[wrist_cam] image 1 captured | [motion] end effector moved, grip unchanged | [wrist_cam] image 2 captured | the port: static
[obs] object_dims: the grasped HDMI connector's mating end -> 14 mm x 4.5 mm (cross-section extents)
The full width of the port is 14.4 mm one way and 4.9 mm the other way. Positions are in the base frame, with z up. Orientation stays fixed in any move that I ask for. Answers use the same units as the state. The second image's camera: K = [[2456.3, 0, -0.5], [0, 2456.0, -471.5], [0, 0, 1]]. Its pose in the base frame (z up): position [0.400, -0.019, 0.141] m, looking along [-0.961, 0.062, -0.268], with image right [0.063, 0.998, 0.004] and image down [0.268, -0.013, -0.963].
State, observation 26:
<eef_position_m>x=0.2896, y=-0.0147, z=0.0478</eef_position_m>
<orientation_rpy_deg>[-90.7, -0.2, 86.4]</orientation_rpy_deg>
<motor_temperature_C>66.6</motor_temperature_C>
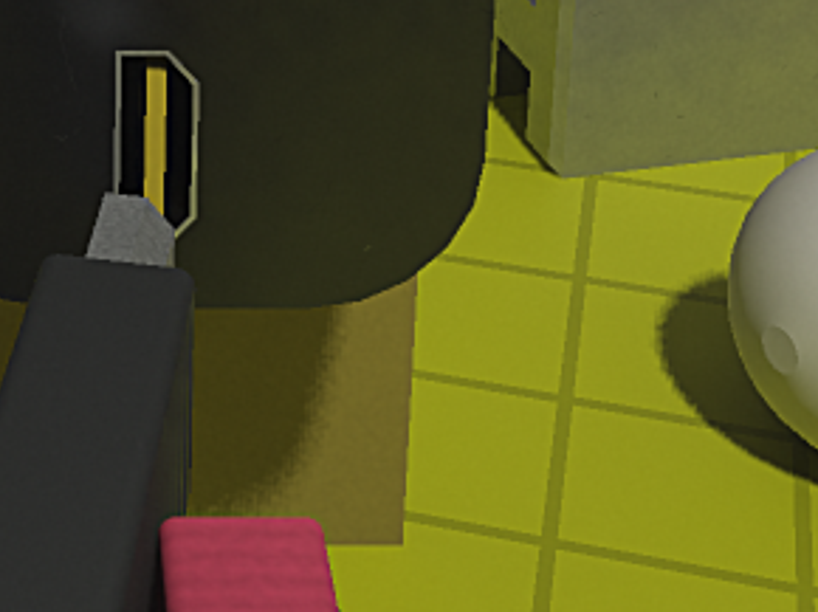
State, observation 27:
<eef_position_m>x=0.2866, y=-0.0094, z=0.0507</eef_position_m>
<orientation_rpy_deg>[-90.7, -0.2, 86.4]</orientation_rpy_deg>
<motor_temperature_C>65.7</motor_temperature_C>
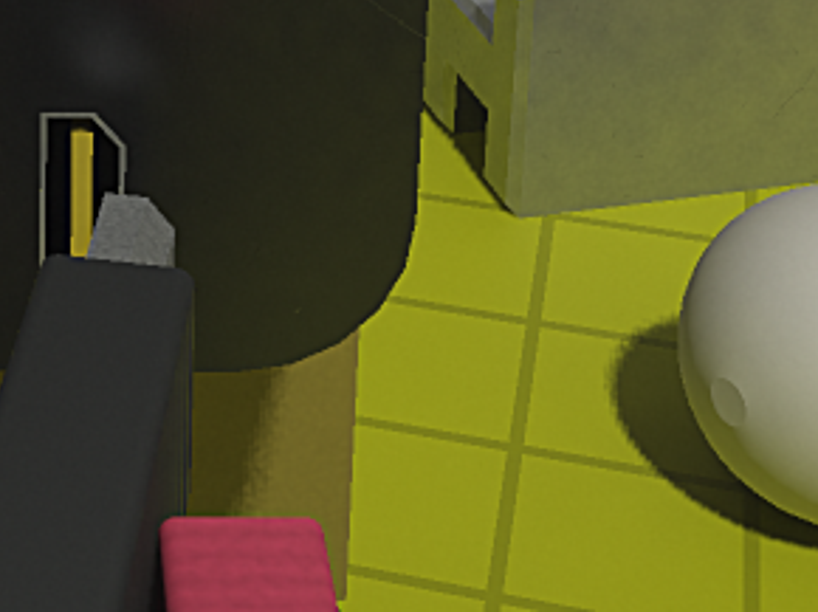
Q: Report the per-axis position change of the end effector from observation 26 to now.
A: x=-0.0030, y=0.0053, z=0.0029
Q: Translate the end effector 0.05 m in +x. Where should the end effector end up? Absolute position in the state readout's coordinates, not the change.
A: x=0.3366, y=-0.0094, z=0.0507
